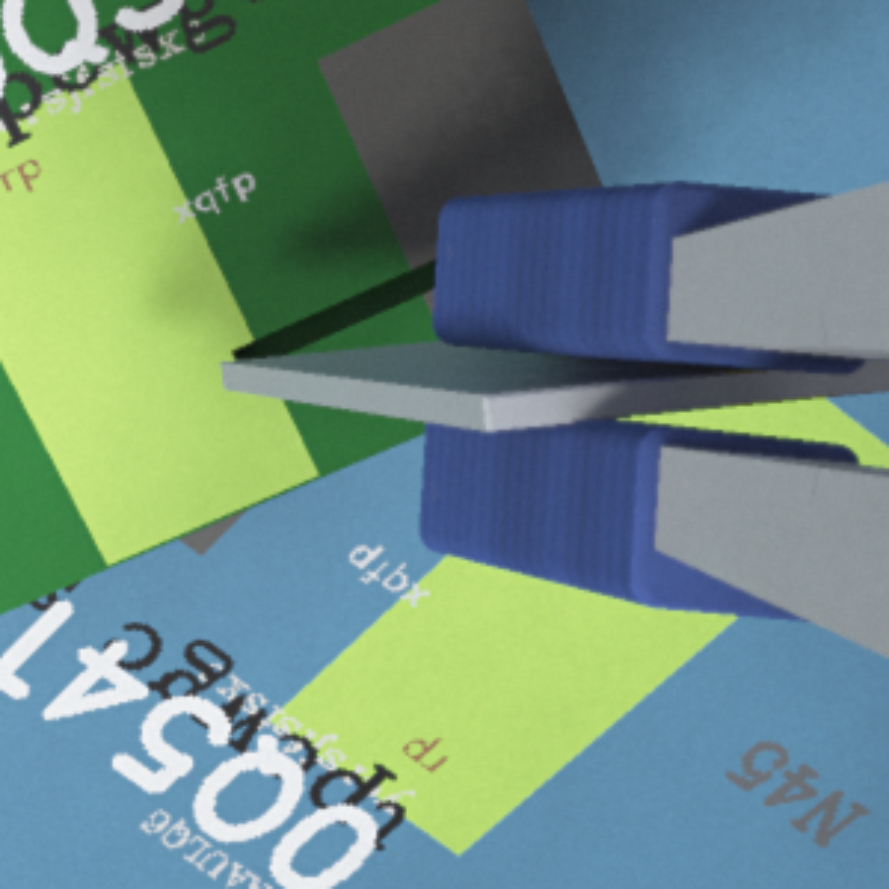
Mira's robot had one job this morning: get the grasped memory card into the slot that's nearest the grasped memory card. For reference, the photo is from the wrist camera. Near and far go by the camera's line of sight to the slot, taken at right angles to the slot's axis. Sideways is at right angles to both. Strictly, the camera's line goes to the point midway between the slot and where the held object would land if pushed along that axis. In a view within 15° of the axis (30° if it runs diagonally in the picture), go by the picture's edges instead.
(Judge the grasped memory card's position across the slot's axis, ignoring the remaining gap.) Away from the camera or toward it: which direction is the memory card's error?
Toward the camera.

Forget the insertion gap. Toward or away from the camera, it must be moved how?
Away from the camera

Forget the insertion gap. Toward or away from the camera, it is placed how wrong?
Too much toward the camera

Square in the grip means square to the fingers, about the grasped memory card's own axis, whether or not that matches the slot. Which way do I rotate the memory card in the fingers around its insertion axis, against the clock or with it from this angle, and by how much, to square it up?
With the clock, 11°

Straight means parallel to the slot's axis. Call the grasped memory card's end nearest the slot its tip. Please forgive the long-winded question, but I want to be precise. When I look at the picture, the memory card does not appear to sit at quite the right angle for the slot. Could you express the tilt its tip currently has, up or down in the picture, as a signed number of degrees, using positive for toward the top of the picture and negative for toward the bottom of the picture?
-19°

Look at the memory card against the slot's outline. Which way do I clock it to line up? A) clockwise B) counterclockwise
B

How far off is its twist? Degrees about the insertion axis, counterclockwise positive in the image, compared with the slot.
-24

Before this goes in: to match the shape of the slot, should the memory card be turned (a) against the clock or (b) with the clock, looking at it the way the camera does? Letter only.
a
